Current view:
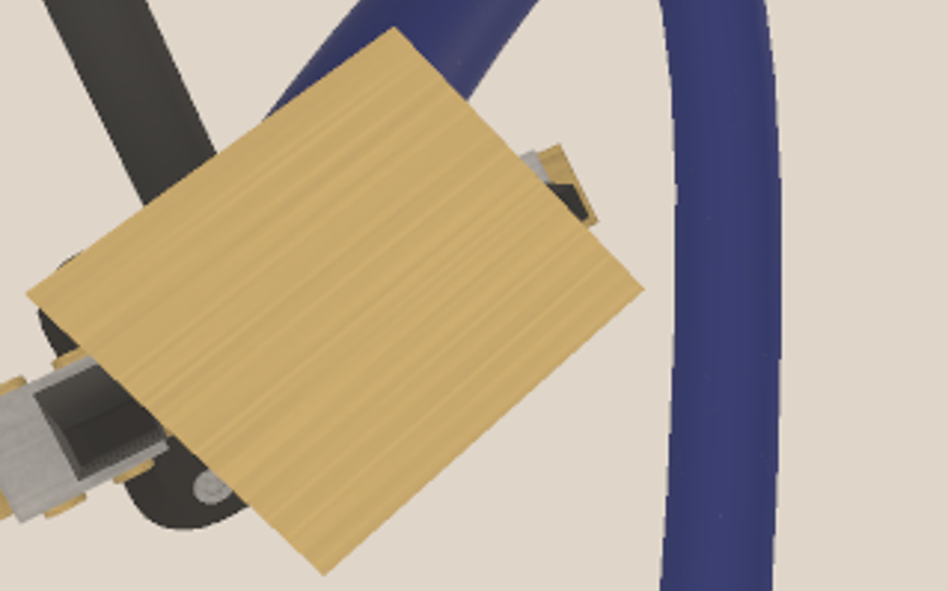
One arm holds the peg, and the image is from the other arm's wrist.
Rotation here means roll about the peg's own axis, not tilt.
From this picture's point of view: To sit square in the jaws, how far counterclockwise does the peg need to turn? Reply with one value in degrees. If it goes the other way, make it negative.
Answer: -15
